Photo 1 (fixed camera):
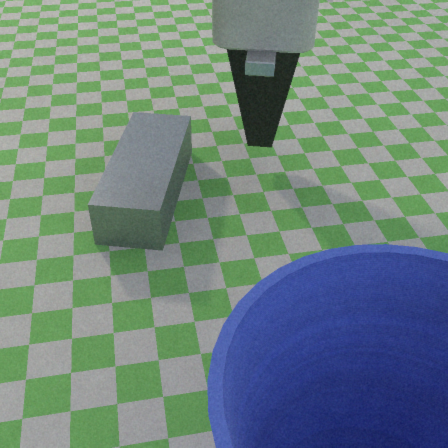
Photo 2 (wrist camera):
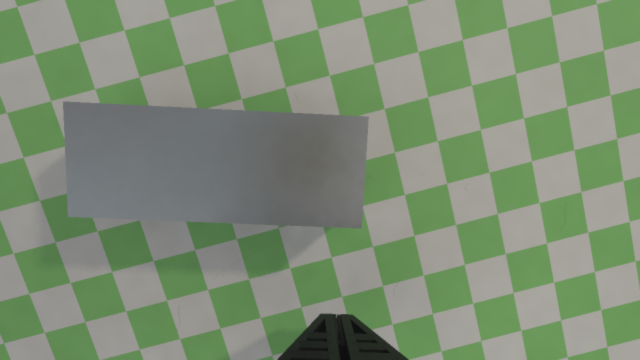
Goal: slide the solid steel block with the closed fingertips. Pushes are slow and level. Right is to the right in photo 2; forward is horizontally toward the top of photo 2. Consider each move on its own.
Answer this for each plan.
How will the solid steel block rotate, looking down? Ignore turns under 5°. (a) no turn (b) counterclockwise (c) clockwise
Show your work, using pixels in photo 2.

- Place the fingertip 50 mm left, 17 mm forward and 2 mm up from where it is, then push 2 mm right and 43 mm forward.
Center of mass: (229, 164)
Path: (184, 290) to (183, 157)
Looking along the push, its line passes 13 mm left of the center of mass.
Pushing on the left turns it clockwise.
Answer: c

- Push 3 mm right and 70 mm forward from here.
Center of mass: (229, 164)
Path: (335, 332) to (346, 126)
Looking along the push, its line passes 38 mm right of the center of mass.
Pushing on the right turns it counterclockwise.
Answer: b

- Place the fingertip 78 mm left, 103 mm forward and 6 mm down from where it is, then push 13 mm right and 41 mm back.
Center of mass: (229, 164)
Path: (91, 21) to (141, 150)
Looking along the push, its line passes 27 mm right of the center of mass.
Pushing on the right turns it counterclockwise.
Answer: b

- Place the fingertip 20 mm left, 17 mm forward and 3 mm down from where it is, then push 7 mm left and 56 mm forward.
Center of mass: (229, 164)
Path: (276, 279) to (250, 115)
Looking along the push, its line passes 9 mm right of the center of mass.
Pushing on the right turns it counterclockwise.
Answer: b

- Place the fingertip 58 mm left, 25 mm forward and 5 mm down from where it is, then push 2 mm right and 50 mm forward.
Center of mass: (229, 164)
Path: (167, 258) to (165, 111)
Looking along the push, its line passes 22 mm left of the center of mass.
Pushing on the left turns it clockwise.
Answer: c
